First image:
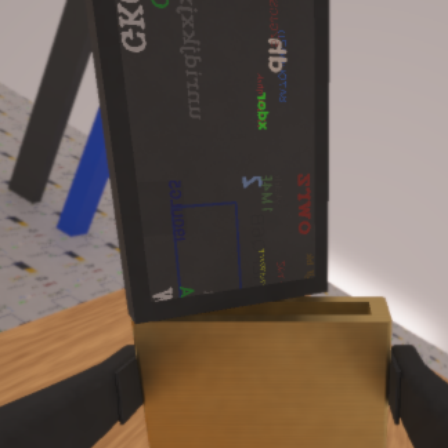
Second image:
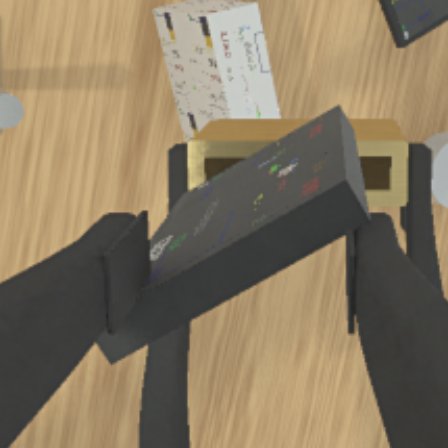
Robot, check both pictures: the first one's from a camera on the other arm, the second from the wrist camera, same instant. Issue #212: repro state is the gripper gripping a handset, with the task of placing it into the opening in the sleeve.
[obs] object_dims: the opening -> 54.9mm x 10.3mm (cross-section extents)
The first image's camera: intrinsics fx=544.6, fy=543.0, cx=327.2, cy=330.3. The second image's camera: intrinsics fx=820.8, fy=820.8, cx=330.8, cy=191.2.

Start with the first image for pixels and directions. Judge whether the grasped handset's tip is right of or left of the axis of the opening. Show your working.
Leading end at [234, 302], opening at [265, 308]
Gap along the axis ≈ 0.3 mm
Pushed straight in, it lands at [234, 303]
Its miss has a component of 30.7 px left
Scale that way ≈ 3.81 px/mm
Offset = 30.7 / 3.81 = 8.1 mm
So: Left
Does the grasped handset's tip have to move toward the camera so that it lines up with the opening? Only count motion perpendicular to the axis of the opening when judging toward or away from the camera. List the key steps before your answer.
The first image: leading end at [234, 302], opening at [265, 308]
The second image: leading end at [268, 161], opening at [297, 173]
Let g be the gap along the axis, d the offset away from the first image's camera, and s the offset to the right in the first image
s ≈ -8.1 mm
In the first image it looks 1.9 mm out along the axis: 0.94 g + 0.33 d + 0.01 s = 1.9
In the second image it looks -1.7 mm out along the axis: 0.22 g - 0.92 d - 0.34 s = -1.7
Solving: g = 0.4 mm, d = 4.9 mm
So: Yes
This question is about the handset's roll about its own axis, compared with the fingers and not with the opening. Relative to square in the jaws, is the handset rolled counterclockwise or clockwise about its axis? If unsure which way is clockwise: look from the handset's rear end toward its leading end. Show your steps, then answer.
Across its leading end, its midline runs from [131, 319] to [320, 288]
Square in the fingers, that would run from [135, 301] to [333, 302]
So it's rolled about 30° counterclockwise
So: Counterclockwise
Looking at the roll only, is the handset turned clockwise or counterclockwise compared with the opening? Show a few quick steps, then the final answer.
Across its leading end, its midline runs from [131, 319] to [320, 288]
Matched to the opening, that would run from [135, 301] to [333, 302]
So it's rolled about 30° counterclockwise
So: Counterclockwise
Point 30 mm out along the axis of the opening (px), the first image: [260, 191]
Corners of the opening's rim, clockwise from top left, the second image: [204, 156], [391, 156], [390, 190], [205, 190]
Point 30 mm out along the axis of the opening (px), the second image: [292, 198]
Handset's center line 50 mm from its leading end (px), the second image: [252, 203]
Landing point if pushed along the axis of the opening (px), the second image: [268, 161]
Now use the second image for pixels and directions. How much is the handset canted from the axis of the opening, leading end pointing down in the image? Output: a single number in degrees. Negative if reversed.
0
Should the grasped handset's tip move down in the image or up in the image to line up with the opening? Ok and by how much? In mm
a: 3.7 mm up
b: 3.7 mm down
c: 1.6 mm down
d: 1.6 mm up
b
